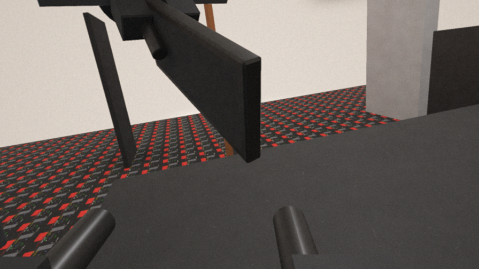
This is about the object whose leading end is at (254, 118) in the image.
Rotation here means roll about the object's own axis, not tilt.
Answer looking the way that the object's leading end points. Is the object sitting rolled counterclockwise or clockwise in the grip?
Clockwise
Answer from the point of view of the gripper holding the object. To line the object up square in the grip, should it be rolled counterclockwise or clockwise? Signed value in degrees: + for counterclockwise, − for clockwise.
8.8
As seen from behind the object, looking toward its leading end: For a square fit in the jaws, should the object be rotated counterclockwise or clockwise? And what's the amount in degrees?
Counterclockwise, 8.8°
